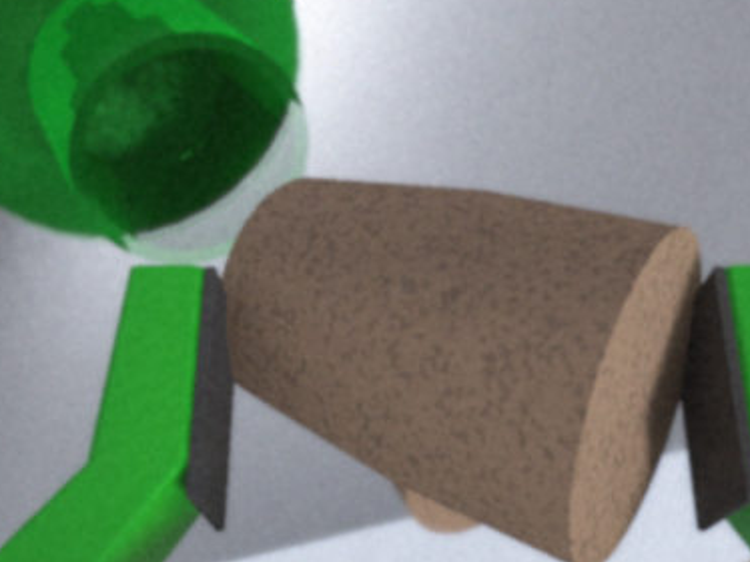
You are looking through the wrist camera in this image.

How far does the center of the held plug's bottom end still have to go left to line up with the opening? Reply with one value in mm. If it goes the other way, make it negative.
-1.0
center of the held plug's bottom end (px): (289, 286)
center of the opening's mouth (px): (194, 153)
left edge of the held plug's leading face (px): (215, 334)
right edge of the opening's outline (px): (294, 138)
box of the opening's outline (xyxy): [85, 48, 294, 249]
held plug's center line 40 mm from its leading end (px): (604, 387)
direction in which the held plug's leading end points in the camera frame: [-0.84, -0.24, 0.49]
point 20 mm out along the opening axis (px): (231, 199)
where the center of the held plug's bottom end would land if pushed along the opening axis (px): (188, 157)
